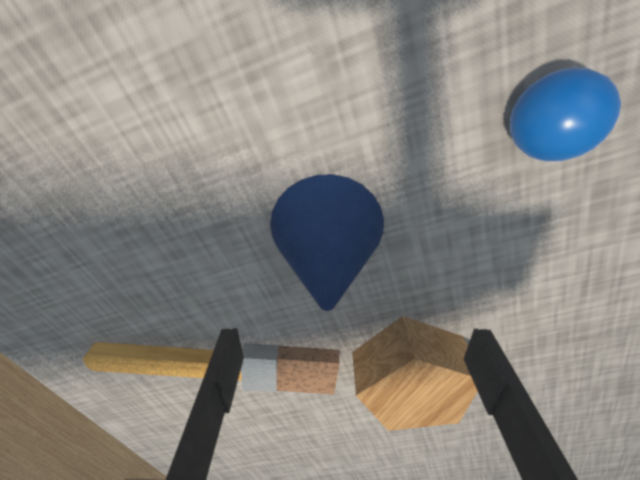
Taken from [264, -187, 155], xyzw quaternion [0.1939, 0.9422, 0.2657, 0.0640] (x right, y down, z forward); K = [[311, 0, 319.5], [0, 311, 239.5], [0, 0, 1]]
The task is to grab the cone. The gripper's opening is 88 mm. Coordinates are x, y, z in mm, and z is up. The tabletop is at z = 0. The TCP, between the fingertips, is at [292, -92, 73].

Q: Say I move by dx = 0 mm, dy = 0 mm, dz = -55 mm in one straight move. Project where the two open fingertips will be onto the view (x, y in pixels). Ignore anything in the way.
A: [264, 261] and [428, 261]

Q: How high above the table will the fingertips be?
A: 19 mm

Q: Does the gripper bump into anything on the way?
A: No

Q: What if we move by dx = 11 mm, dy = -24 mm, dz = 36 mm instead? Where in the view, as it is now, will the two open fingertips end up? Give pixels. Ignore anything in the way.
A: [129, 405] and [462, 408]

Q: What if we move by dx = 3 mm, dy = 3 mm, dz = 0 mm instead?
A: [237, 349] and [460, 350]

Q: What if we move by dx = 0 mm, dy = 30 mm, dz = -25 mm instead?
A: [283, 339] and [458, 339]

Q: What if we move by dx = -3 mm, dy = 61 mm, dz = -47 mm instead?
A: [315, 342] and [460, 343]

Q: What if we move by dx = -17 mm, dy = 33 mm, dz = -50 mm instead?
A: [317, 300] and [474, 300]

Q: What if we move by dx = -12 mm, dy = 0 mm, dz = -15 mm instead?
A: [274, 307] and [484, 307]

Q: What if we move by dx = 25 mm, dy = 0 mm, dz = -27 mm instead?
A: [209, 311] and [393, 311]
